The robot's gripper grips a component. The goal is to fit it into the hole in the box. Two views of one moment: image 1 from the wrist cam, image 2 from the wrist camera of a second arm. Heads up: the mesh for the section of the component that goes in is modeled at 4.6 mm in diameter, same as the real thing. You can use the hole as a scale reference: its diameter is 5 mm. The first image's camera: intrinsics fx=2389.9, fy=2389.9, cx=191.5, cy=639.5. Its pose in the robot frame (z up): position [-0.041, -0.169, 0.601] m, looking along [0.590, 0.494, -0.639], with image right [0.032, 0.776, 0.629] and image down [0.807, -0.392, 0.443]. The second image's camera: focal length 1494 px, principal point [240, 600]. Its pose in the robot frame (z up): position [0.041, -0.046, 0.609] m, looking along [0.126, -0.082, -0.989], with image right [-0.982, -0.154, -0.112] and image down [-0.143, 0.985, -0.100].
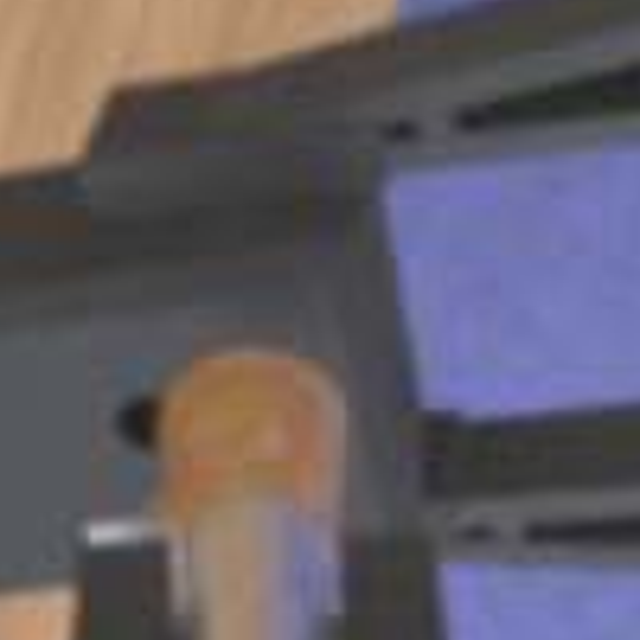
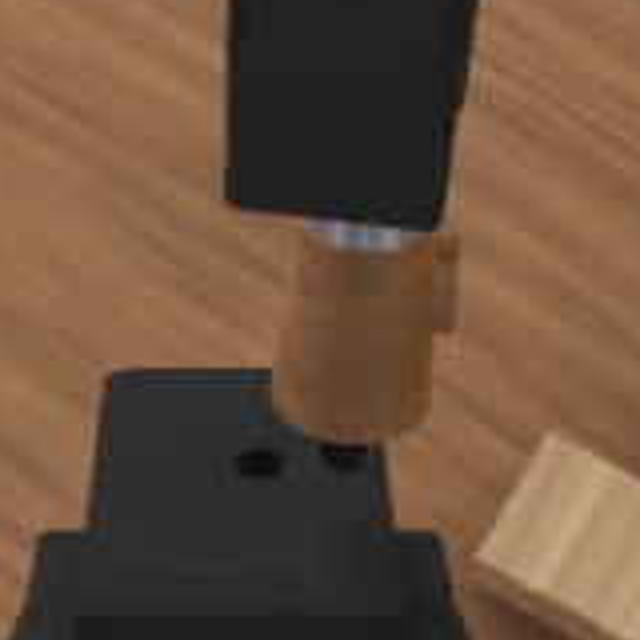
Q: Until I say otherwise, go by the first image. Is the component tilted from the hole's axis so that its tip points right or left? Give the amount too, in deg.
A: 4° left
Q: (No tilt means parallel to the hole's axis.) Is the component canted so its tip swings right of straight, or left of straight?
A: Left
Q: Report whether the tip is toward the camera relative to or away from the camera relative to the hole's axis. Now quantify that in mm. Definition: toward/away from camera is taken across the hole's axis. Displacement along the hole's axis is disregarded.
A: 10 mm toward
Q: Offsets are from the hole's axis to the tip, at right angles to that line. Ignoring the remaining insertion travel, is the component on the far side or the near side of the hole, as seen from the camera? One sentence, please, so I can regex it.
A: It is on the near side.
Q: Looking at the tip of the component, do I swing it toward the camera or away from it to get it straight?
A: Toward
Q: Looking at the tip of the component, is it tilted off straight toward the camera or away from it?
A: Away
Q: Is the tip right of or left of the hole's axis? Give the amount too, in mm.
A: 8 mm right
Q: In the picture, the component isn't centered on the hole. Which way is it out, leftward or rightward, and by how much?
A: Rightward, 8 mm
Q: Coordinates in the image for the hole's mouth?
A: [147, 425]
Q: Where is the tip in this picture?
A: [252, 383]
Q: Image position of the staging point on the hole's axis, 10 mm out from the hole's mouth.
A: [133, 495]
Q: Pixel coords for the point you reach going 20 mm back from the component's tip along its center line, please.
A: [255, 529]
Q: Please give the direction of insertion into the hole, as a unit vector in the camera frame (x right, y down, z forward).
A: [0.09, -0.61, 0.79]
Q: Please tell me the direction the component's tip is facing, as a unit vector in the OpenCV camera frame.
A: [0.01, -0.58, 0.81]
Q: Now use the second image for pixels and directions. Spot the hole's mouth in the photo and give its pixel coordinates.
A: [260, 462]
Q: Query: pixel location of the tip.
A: [345, 457]
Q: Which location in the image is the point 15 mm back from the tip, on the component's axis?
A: [358, 312]
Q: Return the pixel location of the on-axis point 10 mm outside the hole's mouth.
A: [261, 372]
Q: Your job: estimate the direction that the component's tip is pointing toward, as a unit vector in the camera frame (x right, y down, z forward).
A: [-0.02, 0.70, 0.71]
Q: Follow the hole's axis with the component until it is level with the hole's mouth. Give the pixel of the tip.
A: [341, 531]
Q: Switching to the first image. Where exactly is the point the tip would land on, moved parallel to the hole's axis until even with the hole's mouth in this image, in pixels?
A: [259, 328]
